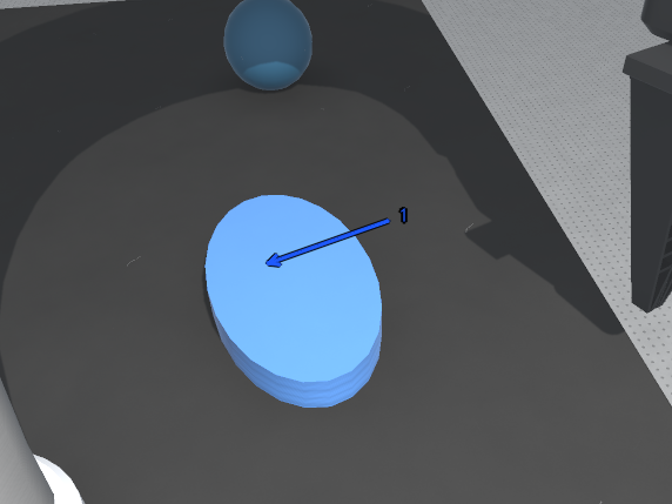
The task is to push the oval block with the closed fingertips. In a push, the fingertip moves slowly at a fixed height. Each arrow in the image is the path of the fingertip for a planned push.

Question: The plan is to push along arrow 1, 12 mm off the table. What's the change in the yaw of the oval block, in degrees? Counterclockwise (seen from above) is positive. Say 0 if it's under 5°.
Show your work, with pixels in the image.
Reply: The push goes from (387, 220) to (268, 263).
In the image, it goes mostly left.
The center of mass is at (291, 286). Projected to the push's height, it's at (291, 281).
The push's line passes above the center of mass.
Pushing left, above the center of mass, turns it counterclockwise.
Answer: 24
